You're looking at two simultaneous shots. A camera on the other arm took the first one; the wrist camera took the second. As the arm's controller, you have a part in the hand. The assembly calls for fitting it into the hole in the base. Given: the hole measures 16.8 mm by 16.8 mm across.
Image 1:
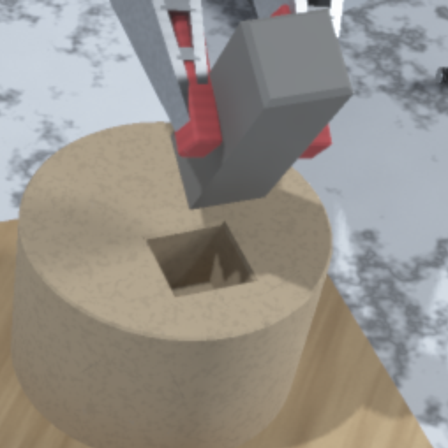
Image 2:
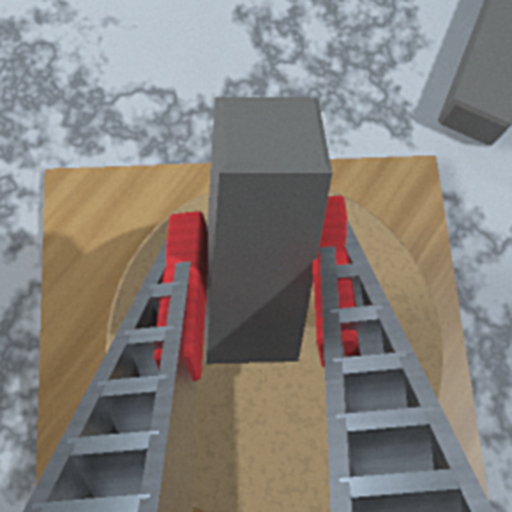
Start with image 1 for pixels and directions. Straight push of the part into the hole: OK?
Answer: Not yet. Tilt the part's upper end 11 deg left and 24 deg away from the camera, pivoting on its leading end. Move the part 11.8 mm toward the camera. Then guide it straight in.
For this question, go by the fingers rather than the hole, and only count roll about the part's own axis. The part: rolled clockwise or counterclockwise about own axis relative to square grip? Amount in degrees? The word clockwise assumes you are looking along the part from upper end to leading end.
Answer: counterclockwise, 4 deg
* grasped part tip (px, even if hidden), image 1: (216, 168)
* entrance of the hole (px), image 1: (199, 258)
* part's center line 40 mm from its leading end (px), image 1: (282, 77)
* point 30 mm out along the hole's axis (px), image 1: (223, 142)
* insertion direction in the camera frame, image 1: [-0.01, 0.61, 0.80]
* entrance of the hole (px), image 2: (268, 281)
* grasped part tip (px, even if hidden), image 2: (249, 327)
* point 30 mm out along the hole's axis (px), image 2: (286, 244)
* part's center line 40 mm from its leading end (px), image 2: (267, 168)
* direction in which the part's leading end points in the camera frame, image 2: [-0.08, 0.77, 0.63]
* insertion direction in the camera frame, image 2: [-0.10, 0.41, 0.91]
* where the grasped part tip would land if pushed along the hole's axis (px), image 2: (243, 338)
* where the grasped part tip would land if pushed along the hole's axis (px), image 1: (205, 218)
